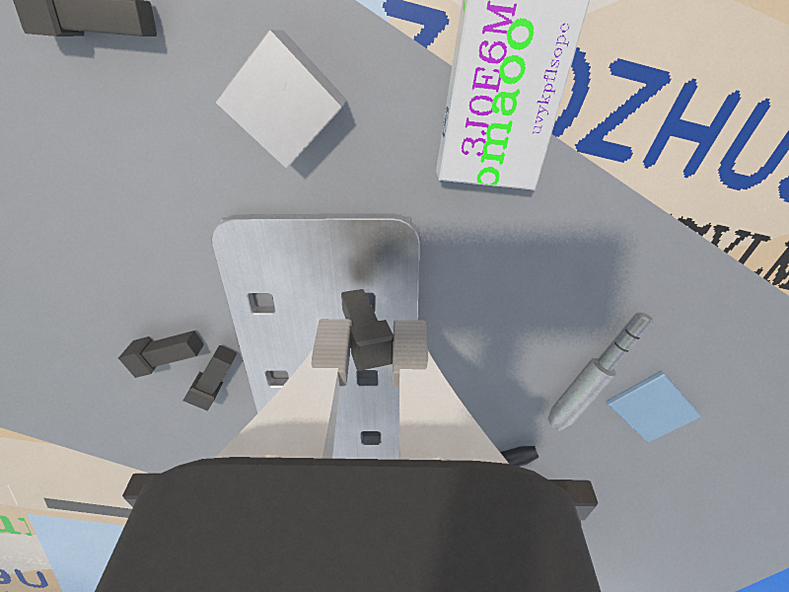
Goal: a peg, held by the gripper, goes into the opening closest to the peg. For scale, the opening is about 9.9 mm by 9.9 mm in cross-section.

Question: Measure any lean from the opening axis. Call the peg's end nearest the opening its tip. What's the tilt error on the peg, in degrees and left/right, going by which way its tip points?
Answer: 18° left
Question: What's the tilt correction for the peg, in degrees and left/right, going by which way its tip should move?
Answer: 18° right
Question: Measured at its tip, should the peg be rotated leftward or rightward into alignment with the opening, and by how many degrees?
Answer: Rightward, 18°
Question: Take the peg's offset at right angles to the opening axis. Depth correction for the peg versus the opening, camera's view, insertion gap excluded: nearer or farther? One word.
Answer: farther
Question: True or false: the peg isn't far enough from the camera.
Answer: True
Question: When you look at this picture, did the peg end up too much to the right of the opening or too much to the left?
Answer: left
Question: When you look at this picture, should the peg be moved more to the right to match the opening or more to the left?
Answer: right
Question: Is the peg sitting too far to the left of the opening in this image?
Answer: Yes
